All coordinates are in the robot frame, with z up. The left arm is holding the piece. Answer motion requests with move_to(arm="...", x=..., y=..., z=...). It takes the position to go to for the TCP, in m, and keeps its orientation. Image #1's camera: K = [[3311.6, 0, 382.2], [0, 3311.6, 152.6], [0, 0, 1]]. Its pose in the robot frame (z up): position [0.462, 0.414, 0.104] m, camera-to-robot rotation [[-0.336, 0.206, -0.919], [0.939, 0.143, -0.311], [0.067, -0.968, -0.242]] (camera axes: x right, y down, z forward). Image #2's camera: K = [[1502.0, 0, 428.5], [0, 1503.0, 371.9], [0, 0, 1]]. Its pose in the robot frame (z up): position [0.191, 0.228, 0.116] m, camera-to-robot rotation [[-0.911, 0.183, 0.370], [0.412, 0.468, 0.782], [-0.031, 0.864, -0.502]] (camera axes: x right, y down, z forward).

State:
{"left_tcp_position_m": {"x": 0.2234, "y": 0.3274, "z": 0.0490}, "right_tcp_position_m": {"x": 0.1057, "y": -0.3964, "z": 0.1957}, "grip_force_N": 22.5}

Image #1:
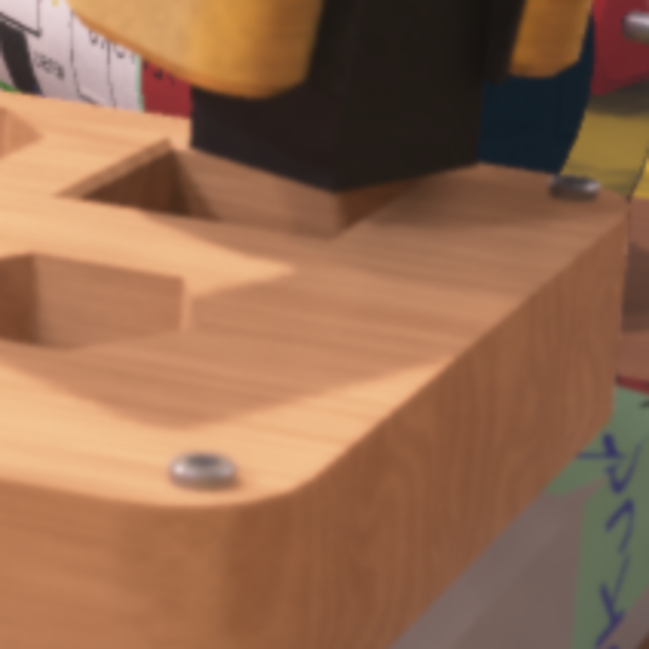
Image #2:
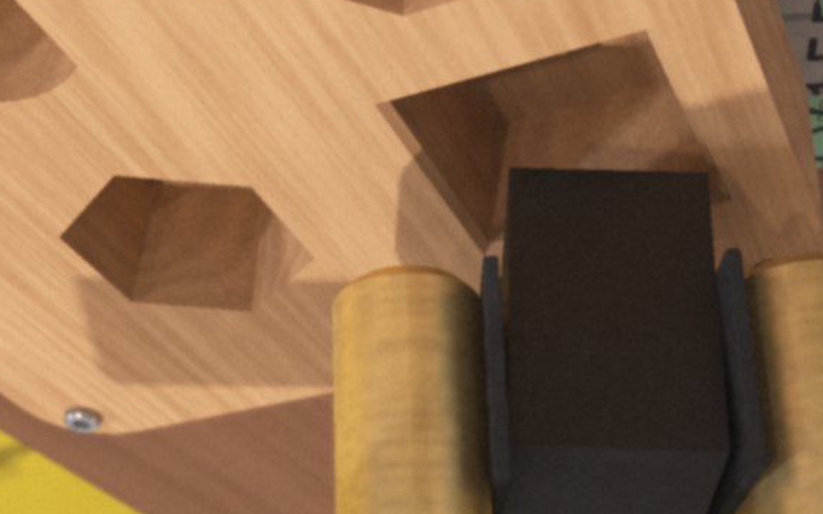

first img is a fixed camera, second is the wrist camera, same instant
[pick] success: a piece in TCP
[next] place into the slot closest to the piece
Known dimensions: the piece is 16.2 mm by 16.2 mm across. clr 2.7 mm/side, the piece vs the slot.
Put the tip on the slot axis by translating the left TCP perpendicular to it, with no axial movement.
move_to(arm="left", x=0.2243, y=0.3205, z=0.0490)
